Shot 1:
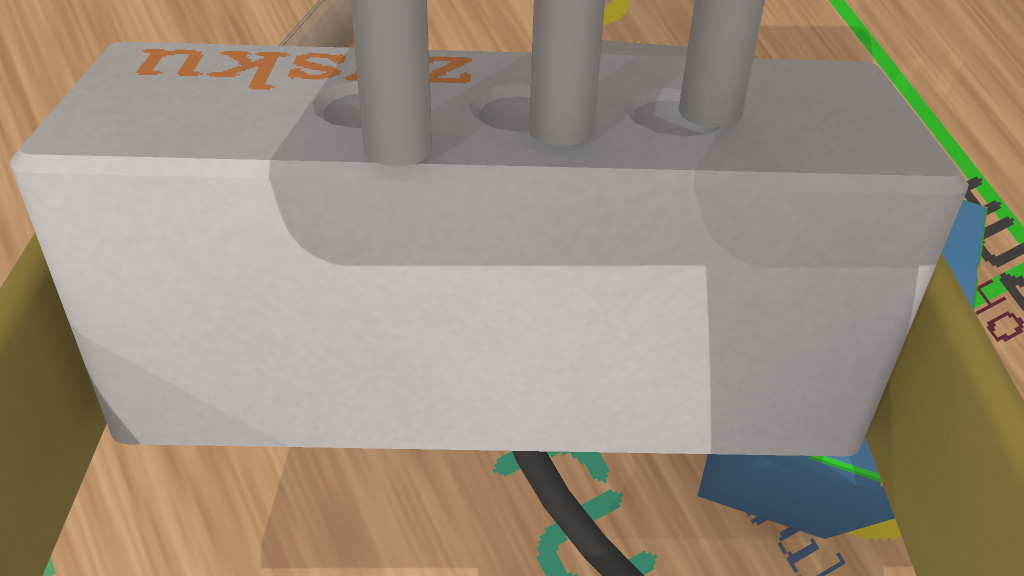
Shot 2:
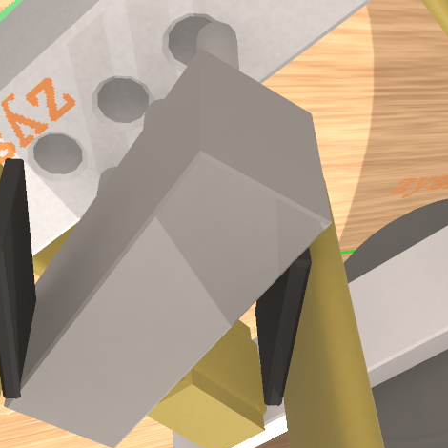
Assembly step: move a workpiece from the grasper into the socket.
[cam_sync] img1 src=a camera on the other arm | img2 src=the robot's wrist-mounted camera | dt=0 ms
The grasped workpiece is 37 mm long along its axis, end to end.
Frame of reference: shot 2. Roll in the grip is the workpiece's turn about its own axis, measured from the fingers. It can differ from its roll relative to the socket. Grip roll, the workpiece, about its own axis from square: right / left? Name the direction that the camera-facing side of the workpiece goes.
Right
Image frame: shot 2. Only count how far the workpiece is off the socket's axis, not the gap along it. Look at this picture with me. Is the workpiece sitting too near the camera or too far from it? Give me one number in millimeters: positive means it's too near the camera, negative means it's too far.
-1.0 mm
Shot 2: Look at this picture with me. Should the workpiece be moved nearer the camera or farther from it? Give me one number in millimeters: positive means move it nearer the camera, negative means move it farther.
+1.0 mm
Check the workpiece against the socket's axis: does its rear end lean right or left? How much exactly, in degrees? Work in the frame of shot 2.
1° left
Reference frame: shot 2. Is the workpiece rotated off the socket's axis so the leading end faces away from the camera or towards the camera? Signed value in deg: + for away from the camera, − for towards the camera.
1
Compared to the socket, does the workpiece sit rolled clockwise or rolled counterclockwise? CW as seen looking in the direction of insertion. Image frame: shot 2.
Counterclockwise
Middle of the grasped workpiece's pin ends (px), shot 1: (561, 130)
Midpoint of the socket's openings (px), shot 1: (521, 107)
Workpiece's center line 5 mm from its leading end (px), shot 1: (565, 65)
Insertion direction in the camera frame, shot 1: [-0.03, 0.78, 0.62]
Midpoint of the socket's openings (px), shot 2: (122, 104)
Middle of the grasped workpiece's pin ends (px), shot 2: (163, 115)
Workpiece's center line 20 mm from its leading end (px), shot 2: (157, 213)
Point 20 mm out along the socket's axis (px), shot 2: (114, 202)
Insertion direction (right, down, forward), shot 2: [-0.01, -0.68, 0.73]
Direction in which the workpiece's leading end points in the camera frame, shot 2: [0.02, -0.67, 0.75]
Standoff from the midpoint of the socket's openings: 0.0004 m
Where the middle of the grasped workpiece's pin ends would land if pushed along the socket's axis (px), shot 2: (163, 113)
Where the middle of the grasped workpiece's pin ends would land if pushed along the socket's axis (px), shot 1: (560, 135)
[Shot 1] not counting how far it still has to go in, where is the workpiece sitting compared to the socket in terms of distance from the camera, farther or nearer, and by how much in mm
nearer, 4.3 mm
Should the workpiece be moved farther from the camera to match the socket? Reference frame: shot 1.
Yes
